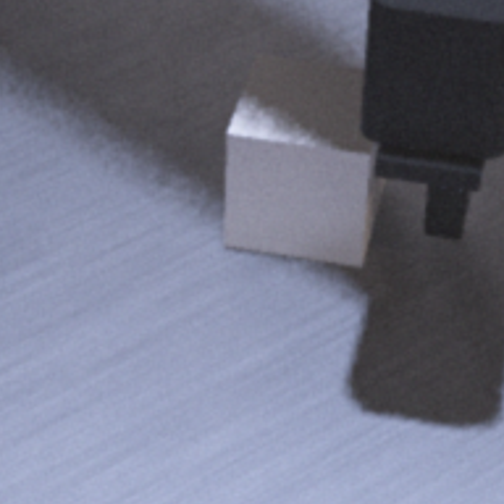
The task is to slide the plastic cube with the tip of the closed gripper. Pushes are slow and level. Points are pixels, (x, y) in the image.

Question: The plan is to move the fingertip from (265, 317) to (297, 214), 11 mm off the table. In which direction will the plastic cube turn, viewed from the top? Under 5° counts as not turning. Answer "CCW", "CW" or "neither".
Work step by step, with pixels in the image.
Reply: In the image, it goes mostly up.
The center of mass is at (308, 159). Projected to the push's height, it's at (307, 182).
The push's line passes through the center of mass.
Pushing up, through the center of mass, slides it with almost no turn.
Answer: neither
